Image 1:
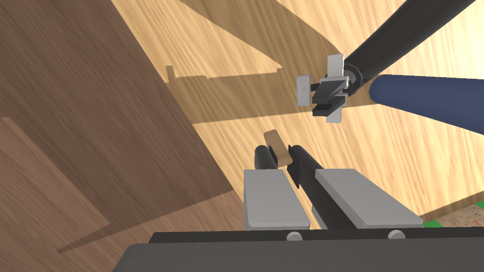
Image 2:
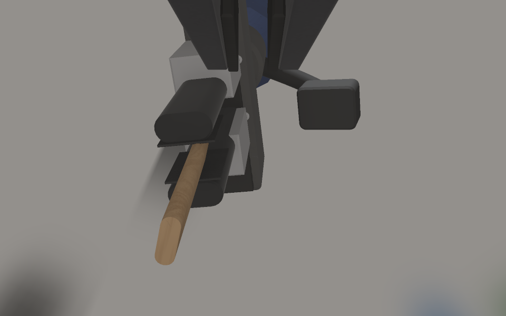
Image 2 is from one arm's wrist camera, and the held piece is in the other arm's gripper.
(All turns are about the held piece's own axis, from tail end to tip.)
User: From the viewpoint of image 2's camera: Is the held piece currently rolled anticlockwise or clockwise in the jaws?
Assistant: clockwise
